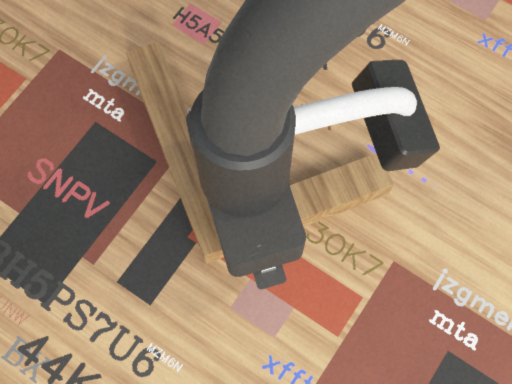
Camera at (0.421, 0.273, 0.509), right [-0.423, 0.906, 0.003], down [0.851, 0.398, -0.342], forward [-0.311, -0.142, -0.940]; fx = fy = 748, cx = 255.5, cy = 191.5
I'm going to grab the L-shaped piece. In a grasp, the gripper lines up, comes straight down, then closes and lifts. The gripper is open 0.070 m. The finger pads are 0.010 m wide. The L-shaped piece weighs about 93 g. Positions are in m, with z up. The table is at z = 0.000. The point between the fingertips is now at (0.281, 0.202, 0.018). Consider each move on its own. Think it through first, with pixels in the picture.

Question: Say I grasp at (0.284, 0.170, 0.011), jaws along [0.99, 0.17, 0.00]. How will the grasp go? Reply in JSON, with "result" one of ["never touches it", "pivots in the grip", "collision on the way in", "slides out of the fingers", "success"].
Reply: Open fingertips: (188, 256) and (217, 165)
Their height above the table: 0.011 m
Way in: clear.
The fingers overlap it by 0.010 m from their tips.
They meet a corner or a slope.
That's too steep for friction to hold.
Answer: {"result": "slides out of the fingers"}

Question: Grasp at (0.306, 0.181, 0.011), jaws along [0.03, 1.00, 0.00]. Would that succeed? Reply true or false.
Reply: Open fingertips: (159, 220) and (248, 264)
Their height above the table: 0.011 m
Way in: clear.
The fingers overlap it by 0.010 m from their tips.
They meet a corner or a slope.
That's too steep for friction to hold.
Answer: false
